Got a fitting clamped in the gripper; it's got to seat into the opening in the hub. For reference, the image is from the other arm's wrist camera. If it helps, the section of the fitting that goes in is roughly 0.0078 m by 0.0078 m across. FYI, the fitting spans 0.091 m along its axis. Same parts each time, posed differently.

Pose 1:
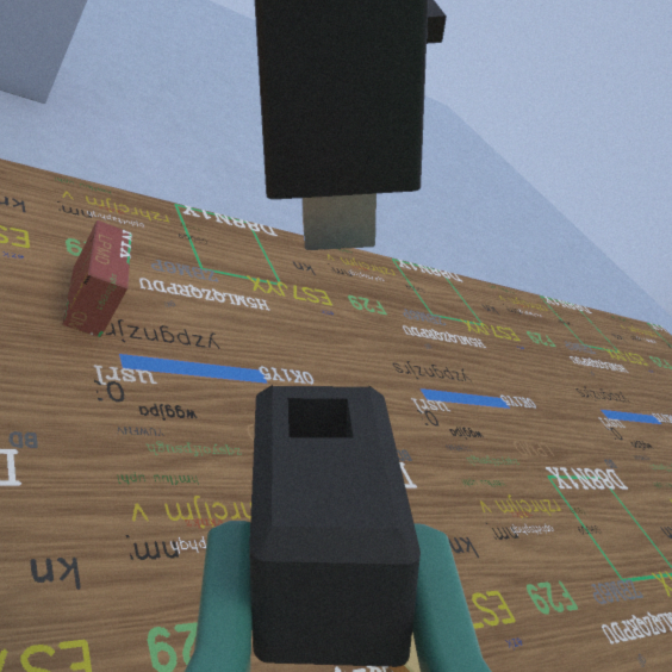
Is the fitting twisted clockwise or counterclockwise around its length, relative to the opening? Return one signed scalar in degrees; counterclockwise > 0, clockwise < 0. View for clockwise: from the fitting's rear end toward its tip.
0
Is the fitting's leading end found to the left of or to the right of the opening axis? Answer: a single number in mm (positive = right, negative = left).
1.6
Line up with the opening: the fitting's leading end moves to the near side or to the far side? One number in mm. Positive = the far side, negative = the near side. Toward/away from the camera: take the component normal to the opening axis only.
-0.3
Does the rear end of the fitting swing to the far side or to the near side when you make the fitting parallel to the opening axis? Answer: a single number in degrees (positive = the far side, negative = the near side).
9
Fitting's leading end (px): [337, 230]
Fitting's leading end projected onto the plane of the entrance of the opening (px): [331, 416]
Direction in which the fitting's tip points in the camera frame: [0.09, 0.83, 0.54]
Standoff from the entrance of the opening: 26.7 mm

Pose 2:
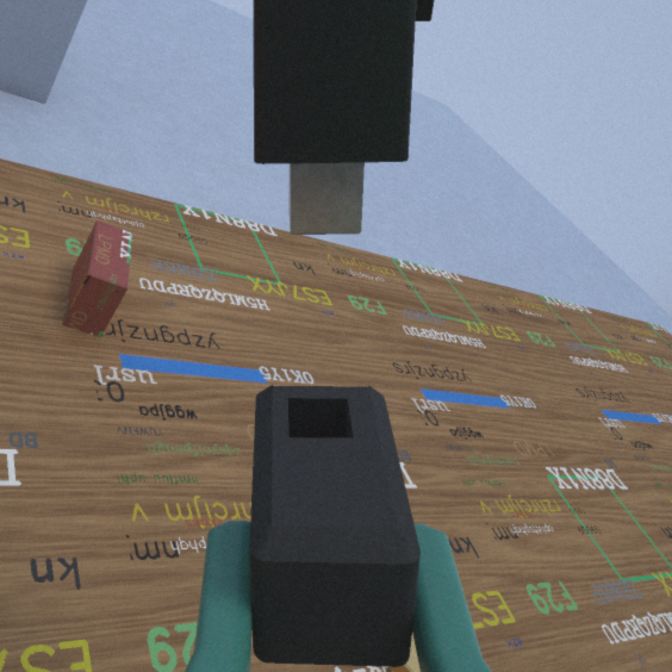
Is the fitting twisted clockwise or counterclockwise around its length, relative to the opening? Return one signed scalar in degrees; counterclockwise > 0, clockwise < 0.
0
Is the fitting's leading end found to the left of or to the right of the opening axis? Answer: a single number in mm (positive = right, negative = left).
0.0
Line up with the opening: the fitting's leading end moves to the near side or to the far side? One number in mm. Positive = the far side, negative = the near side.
0.0
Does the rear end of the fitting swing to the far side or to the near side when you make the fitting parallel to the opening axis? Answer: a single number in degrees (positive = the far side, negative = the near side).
0
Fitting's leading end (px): [323, 221]
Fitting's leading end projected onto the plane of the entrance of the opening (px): [319, 417]
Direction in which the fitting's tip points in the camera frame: [0.03, 0.91, 0.41]
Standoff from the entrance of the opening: 27.9 mm

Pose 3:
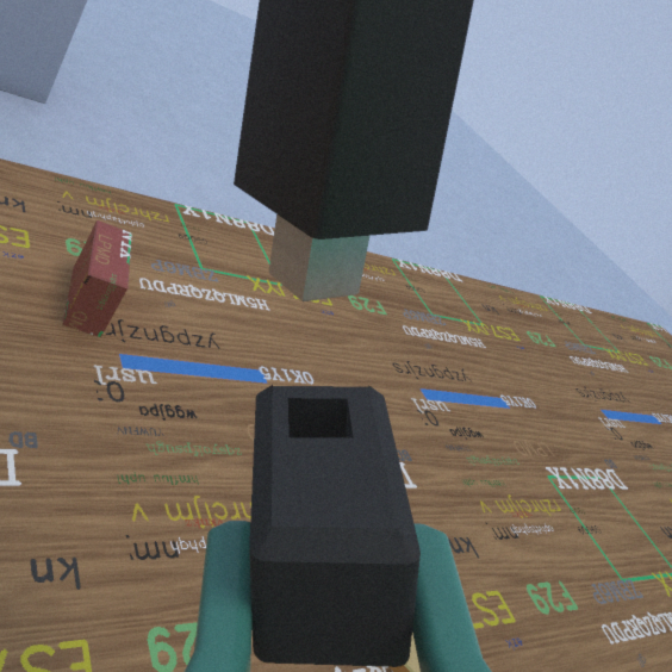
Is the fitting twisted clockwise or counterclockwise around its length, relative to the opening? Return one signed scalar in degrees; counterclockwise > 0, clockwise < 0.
30
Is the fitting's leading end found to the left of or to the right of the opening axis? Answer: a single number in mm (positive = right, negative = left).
-1.1
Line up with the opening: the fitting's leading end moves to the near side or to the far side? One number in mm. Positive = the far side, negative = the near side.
0.8
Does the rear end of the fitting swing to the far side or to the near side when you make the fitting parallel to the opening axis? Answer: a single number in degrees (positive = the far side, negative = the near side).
-4
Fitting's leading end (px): [312, 284]
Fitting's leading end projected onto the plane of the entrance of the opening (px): [310, 420]
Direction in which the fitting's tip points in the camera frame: [-0.11, 0.93, 0.36]
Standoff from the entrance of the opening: 20.1 mm

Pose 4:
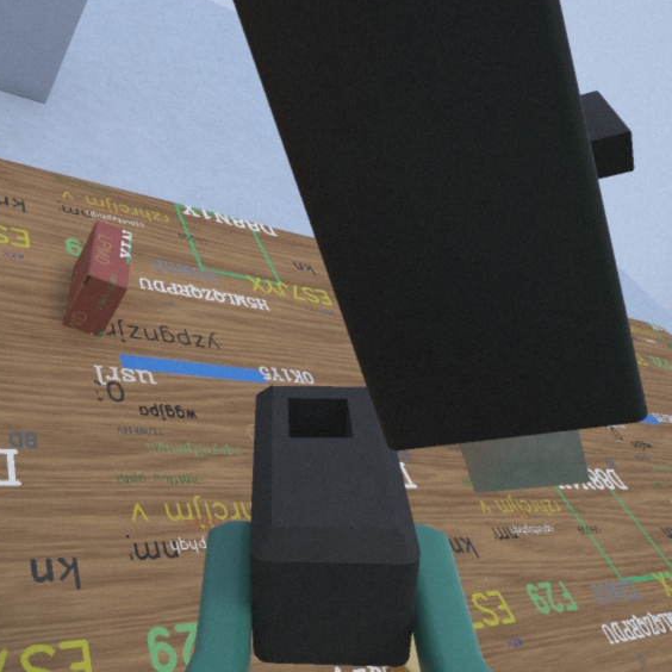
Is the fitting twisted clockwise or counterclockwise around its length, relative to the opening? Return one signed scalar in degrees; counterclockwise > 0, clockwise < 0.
-11
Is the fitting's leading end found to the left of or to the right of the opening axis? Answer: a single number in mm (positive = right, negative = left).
19.5
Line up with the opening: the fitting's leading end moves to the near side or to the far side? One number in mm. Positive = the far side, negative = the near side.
28.0
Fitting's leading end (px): [524, 451]
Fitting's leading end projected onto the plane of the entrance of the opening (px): [491, 643]
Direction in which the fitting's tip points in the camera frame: [0.36, 0.86, 0.36]
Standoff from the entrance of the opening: 21.7 mm

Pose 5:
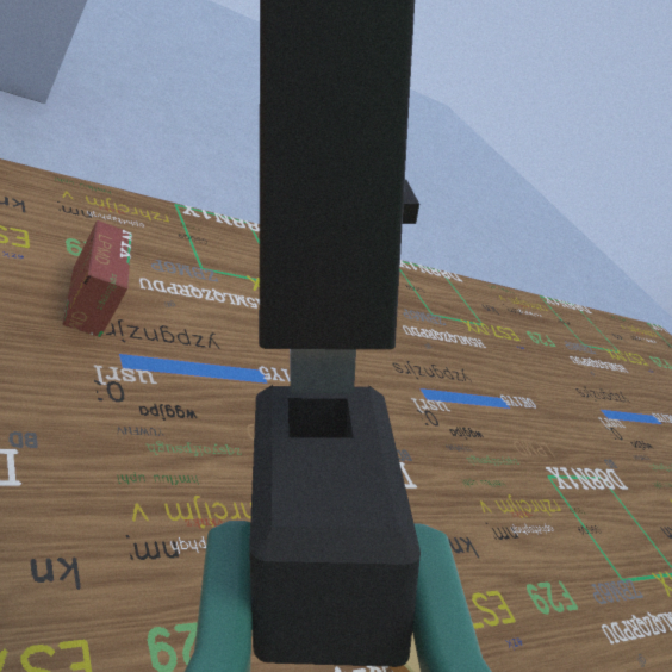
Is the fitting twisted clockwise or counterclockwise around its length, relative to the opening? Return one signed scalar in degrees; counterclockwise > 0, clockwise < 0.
0
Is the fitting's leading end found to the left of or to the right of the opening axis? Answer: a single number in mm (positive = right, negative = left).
0.0
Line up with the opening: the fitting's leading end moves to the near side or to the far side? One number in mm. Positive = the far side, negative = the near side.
-0.1
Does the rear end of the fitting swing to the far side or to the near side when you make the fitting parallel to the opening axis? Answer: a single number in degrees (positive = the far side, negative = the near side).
0
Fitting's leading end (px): [320, 375]
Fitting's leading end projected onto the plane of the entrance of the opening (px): [319, 417]
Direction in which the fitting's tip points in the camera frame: [0.03, 0.91, 0.41]
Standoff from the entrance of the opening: 6.5 mm

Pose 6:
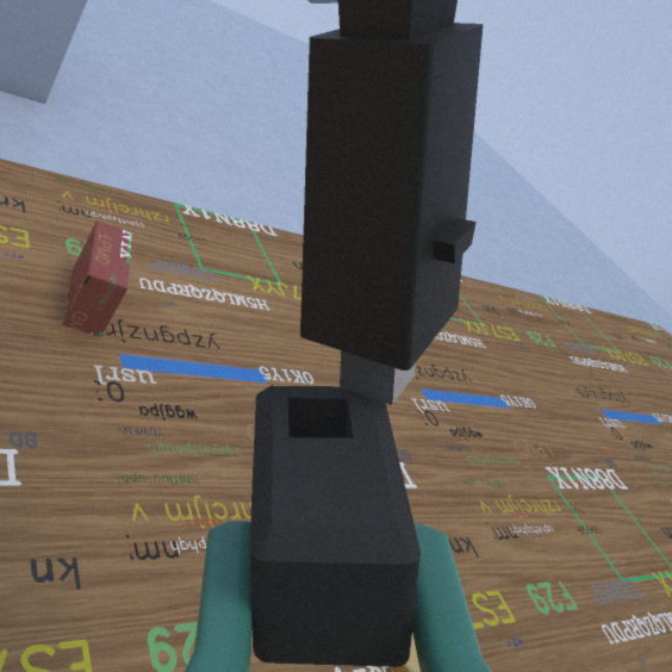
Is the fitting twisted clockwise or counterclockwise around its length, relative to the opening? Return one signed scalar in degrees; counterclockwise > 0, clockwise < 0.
-32
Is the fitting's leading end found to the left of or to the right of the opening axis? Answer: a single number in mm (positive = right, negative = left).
7.6
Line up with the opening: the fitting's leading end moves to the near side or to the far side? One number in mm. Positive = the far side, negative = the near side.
-8.1
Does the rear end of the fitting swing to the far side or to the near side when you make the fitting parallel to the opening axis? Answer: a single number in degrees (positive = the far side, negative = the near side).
0
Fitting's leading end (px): [377, 382]
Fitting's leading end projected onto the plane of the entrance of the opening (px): [377, 385]
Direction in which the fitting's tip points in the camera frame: [0.03, 0.91, 0.41]
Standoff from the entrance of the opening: 0.5 mm

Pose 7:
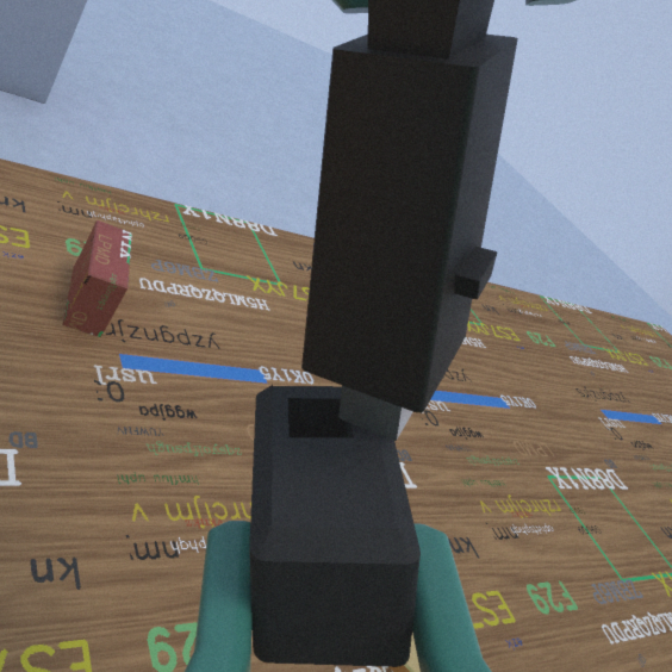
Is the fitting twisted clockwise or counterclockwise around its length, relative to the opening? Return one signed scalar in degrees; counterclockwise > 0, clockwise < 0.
-29
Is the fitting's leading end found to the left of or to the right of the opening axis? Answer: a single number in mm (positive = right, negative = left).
7.6
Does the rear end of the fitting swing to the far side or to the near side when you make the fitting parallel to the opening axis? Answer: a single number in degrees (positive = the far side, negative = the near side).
2
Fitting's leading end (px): [378, 413]
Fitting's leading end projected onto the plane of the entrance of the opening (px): [377, 416]
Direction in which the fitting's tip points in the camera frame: [-0.01, 0.89, 0.45]
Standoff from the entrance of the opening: 0.4 mm

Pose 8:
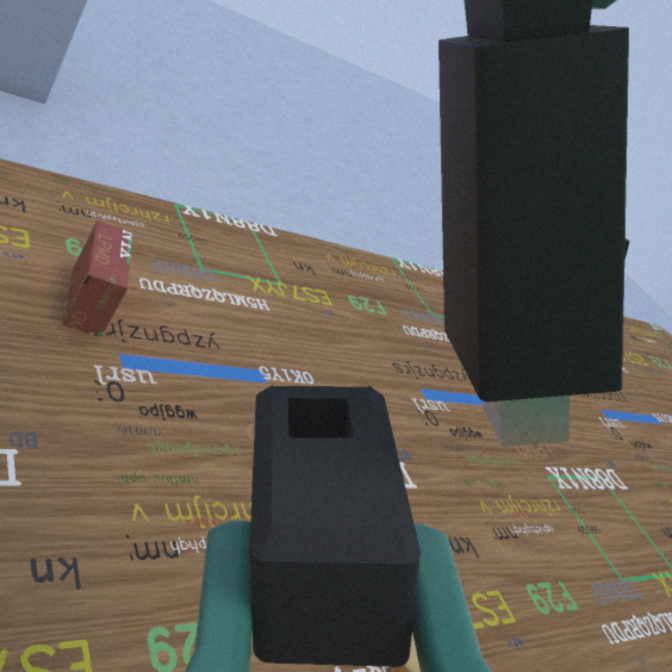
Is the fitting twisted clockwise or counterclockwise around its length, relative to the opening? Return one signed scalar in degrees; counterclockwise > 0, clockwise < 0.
0
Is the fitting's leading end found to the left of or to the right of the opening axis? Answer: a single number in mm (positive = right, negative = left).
25.3
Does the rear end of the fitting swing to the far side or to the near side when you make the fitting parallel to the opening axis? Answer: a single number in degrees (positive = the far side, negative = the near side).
-4
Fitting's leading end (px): [523, 426]
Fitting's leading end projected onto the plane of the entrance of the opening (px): [523, 432]
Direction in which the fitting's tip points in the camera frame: [0.13, 0.94, 0.31]
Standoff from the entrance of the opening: 0.9 mm
